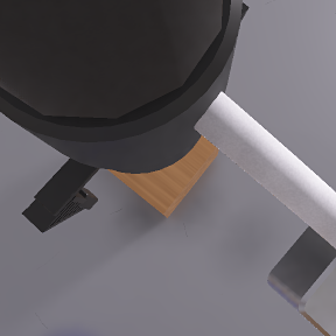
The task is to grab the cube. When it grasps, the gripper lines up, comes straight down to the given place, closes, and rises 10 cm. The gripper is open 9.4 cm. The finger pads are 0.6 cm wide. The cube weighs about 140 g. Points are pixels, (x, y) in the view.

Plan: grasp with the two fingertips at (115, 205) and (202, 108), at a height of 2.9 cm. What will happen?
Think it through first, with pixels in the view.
Way in: clear.
The fingers overlap it by 3.2 cm from their tips.
Width at the pads: 6.1 cm
Once gripped, the pads press on it head-on.
Weight: about 140 g
Center of mass: (159, 155), 0.1 cm horizontally from the middle of where it's gripped
The pads can hold that.
Answer: It's held firmly, and lifts cleanly.
